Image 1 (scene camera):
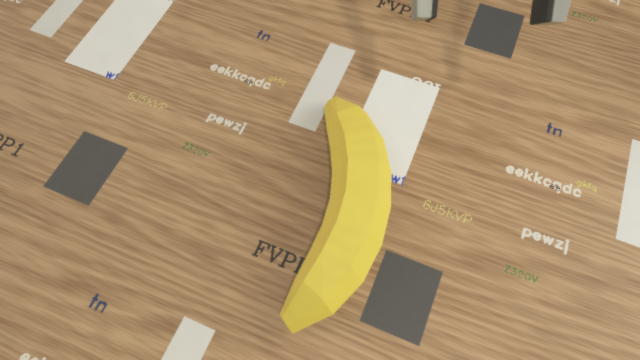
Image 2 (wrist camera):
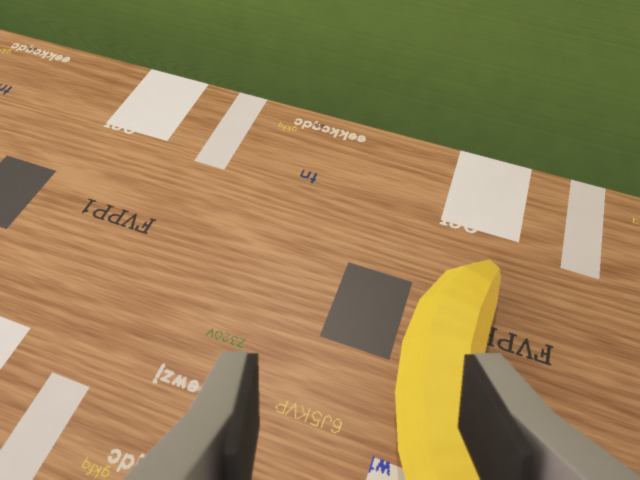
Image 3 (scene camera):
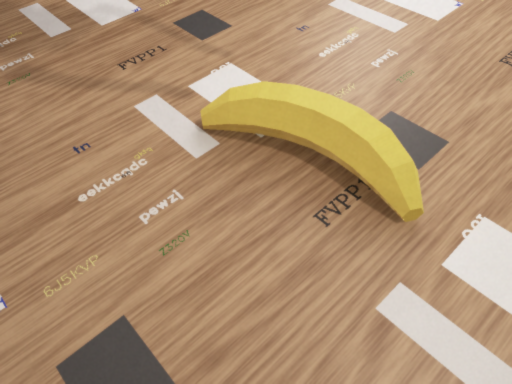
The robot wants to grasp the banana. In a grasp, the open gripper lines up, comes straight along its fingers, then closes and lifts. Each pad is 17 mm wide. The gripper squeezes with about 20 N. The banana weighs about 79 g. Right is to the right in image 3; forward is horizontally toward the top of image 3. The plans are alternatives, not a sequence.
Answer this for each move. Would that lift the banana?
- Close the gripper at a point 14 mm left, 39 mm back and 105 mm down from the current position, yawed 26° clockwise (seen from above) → No.
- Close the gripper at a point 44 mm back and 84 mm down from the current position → No.
